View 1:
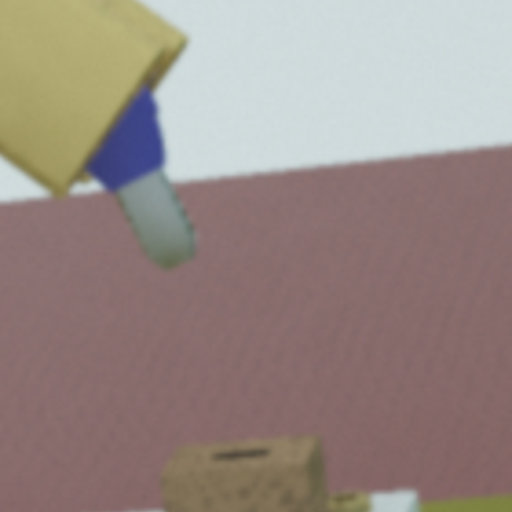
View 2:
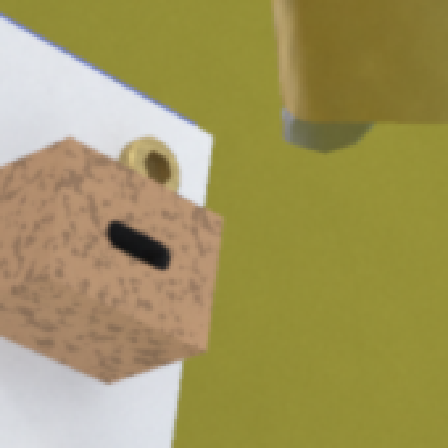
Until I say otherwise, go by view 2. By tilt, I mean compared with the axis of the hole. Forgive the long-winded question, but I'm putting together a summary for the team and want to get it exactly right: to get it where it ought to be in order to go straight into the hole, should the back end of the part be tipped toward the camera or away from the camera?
Away
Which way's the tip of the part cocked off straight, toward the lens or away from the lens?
Away
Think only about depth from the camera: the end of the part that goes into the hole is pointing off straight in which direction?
Away from the camera
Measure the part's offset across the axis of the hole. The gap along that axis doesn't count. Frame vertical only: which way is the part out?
Toward the top
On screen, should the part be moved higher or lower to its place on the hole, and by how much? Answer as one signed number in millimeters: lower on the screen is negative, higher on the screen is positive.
-2.0 mm
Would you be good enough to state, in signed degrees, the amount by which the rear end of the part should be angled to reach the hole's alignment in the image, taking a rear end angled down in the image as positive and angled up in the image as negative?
+17°
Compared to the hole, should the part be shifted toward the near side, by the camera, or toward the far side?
Toward the far side, 2.2 mm.
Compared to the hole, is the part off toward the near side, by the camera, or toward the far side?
Toward the near side, 2.2 mm.
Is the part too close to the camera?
Yes.
